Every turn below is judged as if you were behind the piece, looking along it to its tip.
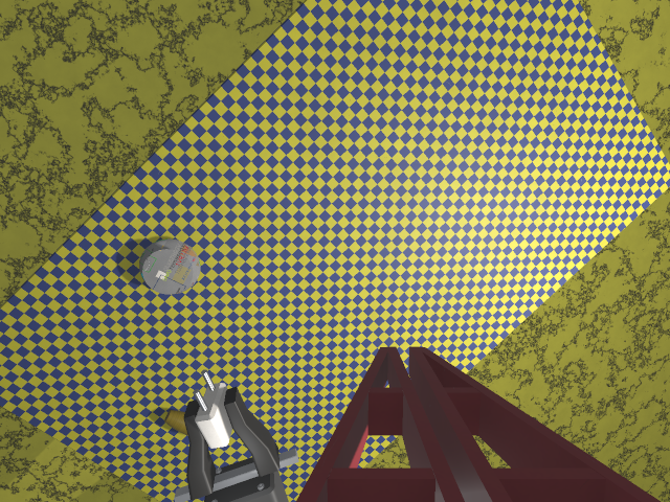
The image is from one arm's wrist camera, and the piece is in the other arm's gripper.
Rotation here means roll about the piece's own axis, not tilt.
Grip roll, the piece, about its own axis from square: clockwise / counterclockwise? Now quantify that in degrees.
15° counterclockwise
